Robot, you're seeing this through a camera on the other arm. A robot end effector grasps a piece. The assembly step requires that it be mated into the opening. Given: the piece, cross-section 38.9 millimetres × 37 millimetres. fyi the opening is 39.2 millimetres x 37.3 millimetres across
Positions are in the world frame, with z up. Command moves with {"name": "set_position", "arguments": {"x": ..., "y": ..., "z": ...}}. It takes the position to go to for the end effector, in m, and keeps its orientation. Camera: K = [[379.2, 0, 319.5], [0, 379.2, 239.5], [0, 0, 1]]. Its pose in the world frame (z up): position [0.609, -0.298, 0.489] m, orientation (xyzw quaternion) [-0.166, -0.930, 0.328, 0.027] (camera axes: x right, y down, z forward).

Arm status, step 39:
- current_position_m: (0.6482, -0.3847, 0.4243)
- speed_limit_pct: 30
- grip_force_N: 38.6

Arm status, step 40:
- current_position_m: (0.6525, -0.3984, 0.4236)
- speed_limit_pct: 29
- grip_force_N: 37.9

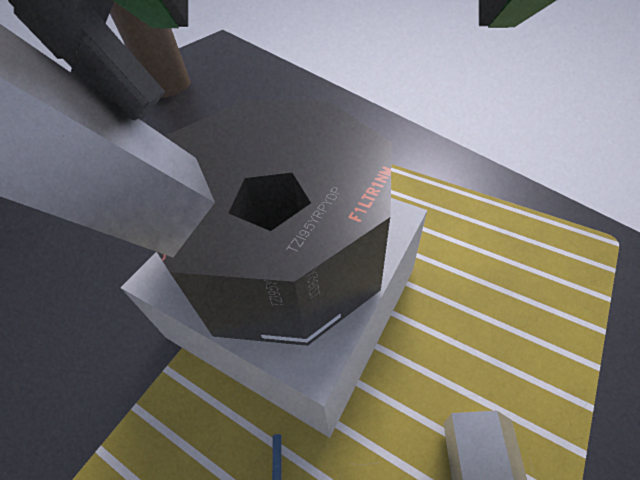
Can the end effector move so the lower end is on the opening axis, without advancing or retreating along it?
{"name": "set_position", "arguments": {"x": 0.6151, "y": -0.4184, "z": 0.4236}}
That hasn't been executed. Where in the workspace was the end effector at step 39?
(0.6482, -0.3847, 0.4243)
